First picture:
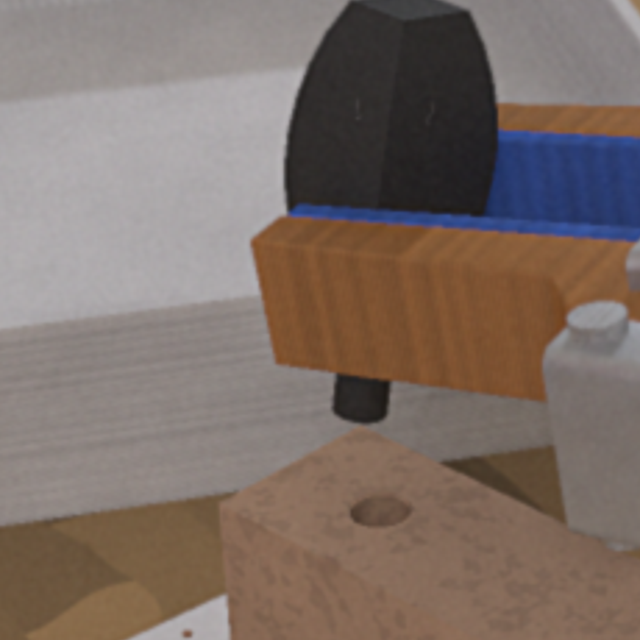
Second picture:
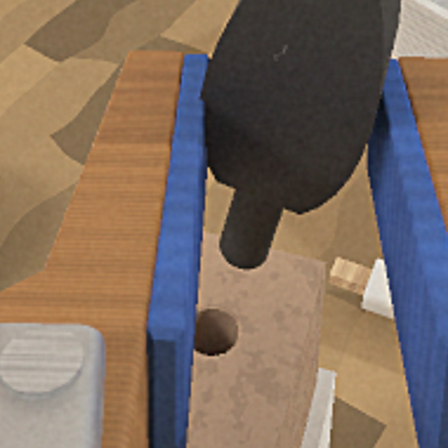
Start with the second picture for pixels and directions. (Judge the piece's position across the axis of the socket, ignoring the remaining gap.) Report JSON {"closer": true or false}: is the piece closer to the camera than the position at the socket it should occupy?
{"closer": false}
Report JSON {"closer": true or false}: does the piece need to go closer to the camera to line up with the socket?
{"closer": true}
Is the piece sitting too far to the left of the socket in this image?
No
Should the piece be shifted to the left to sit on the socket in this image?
Yes
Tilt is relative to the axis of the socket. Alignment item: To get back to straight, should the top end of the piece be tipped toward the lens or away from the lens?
The top end should be tipped 4° away from the lens.
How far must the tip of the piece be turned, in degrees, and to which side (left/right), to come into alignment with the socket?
11 degrees, right
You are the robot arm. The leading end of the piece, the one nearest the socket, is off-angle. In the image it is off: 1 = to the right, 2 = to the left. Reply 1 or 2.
2
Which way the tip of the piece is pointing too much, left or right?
It points too much to the left.
